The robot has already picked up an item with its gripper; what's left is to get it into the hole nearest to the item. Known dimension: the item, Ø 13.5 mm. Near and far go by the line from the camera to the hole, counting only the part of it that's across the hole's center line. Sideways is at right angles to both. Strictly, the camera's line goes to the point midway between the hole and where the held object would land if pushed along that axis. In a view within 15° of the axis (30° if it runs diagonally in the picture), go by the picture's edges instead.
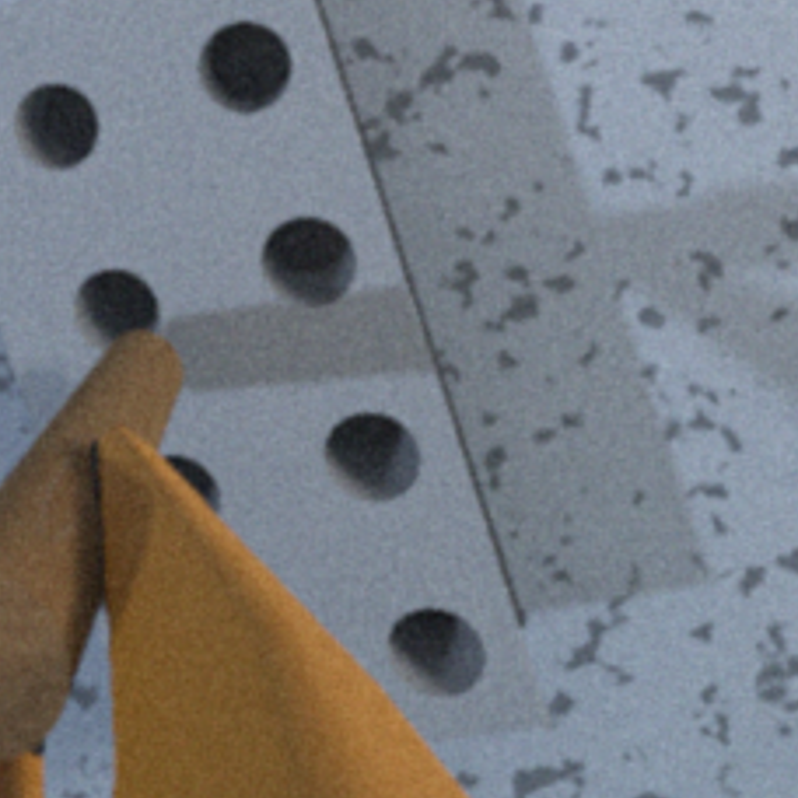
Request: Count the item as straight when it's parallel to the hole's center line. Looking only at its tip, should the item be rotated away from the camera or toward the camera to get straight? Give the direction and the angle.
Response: Toward the camera, 7°

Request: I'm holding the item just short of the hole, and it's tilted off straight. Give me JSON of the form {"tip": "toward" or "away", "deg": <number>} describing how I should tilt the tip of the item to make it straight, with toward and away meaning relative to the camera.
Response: {"tip": "toward", "deg": 7}

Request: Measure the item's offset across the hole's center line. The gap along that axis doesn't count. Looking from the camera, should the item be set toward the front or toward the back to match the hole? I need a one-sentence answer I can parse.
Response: It should be set toward the front.

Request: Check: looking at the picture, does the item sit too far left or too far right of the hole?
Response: Too far right

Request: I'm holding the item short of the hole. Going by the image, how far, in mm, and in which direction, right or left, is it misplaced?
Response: 8 mm, right
